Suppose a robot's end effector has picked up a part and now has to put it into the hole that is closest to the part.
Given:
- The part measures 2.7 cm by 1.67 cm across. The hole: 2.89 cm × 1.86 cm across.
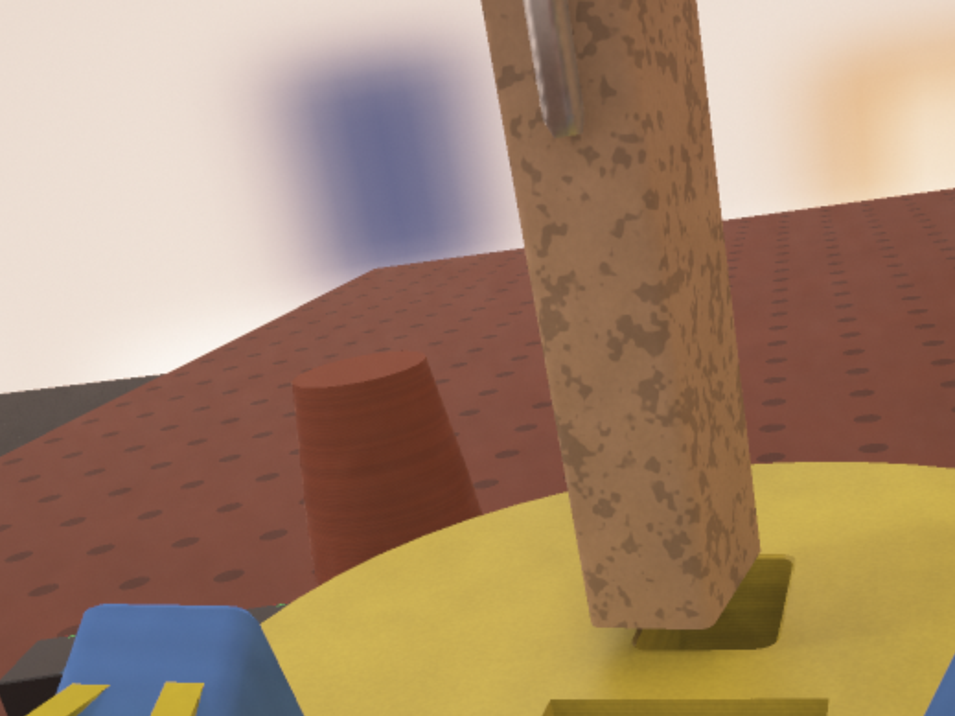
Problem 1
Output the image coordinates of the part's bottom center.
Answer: (679, 585)
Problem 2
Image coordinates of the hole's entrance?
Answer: (718, 598)
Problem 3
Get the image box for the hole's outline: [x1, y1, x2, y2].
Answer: [631, 554, 794, 649]
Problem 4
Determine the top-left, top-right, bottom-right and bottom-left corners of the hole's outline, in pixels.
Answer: (671, 559), (794, 554), (774, 647), (631, 649)
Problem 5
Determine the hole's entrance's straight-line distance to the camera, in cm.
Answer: 15.8 cm
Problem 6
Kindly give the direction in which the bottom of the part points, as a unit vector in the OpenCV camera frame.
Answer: [0.16, 0.92, 0.35]
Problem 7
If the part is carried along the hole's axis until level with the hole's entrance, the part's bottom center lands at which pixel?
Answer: (683, 613)
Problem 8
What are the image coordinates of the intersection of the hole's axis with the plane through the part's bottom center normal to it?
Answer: (714, 571)
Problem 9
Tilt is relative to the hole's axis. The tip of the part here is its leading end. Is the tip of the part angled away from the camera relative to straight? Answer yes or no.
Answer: no
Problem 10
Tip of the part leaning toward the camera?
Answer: Yes
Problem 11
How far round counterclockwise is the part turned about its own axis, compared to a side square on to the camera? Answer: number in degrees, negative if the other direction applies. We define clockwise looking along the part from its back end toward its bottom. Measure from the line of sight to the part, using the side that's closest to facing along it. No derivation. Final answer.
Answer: -21
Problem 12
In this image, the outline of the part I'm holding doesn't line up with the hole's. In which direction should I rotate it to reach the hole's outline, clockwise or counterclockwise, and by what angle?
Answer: Counterclockwise, 7°.
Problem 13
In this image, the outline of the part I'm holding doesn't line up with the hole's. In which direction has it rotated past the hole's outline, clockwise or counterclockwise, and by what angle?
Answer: Clockwise, 7°.
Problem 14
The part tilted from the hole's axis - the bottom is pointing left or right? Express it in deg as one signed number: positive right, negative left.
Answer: 1
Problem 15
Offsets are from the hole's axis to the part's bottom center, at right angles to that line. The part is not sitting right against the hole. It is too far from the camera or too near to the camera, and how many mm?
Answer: Too near to the camera, by 3.2 mm.
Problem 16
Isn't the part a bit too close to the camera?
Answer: Yes
